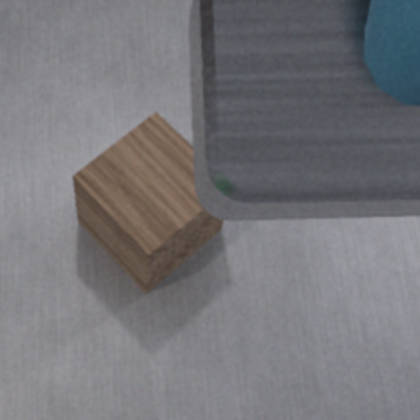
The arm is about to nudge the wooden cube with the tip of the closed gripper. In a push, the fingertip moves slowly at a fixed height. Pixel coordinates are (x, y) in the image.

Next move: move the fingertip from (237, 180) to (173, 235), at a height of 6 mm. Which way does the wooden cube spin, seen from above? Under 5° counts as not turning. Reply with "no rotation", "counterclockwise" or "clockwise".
clockwise
